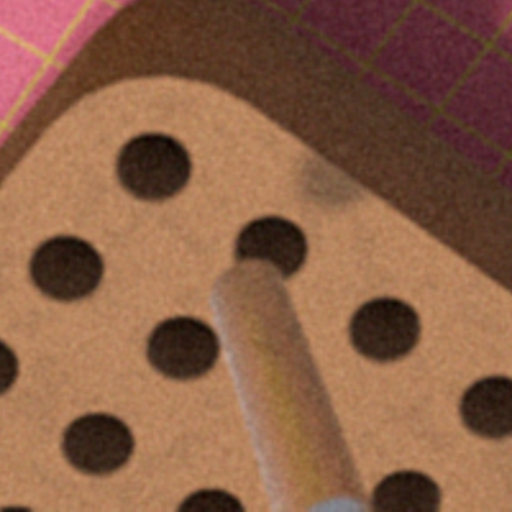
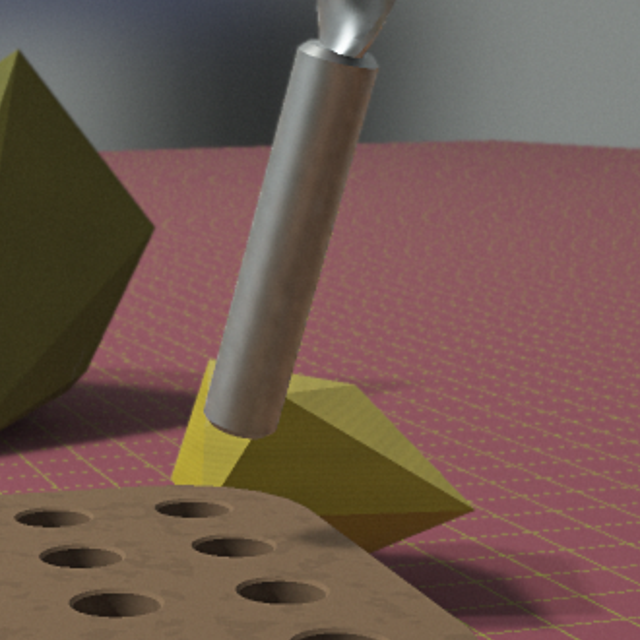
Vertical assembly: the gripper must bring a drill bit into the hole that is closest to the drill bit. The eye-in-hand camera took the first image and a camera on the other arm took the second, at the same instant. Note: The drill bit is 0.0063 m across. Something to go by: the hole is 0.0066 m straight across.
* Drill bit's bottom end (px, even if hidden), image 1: (246, 289)
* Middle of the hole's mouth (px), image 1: (272, 249)
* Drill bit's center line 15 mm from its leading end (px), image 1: (283, 396)
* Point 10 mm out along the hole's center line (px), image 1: (261, 314)
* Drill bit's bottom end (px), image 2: (238, 426)
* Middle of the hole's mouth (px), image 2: (234, 545)
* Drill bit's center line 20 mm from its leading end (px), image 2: (300, 195)
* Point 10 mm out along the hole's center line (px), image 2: (235, 428)
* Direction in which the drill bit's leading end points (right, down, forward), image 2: [-0.20, 0.89, 0.42]
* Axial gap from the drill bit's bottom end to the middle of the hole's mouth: 9.7 mm
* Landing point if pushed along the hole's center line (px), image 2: (237, 537)
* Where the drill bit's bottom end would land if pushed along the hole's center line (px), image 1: (258, 228)
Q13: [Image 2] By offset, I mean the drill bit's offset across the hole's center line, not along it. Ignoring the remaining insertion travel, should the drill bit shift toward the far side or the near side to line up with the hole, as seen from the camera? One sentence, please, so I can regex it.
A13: It should shift toward the near side.
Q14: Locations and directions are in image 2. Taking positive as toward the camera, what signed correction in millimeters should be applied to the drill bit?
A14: +2.5 mm
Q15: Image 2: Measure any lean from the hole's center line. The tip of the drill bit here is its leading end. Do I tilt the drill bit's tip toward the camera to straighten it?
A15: Yes.
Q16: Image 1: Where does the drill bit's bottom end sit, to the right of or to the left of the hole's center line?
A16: Left
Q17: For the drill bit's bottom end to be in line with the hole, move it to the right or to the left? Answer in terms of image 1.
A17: Right
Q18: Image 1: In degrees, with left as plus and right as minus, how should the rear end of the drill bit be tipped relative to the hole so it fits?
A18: +16°
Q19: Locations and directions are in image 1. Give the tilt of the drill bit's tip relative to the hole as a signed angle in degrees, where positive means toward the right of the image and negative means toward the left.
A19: -16°
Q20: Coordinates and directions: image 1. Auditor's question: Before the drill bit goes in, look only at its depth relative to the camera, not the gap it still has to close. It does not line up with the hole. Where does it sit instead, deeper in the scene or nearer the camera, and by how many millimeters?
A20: Nearer the camera, 1.9 mm
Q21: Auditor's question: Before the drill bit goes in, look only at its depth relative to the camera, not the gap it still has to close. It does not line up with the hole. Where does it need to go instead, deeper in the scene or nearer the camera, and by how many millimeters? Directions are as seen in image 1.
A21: Deeper in the scene, 1.9 mm
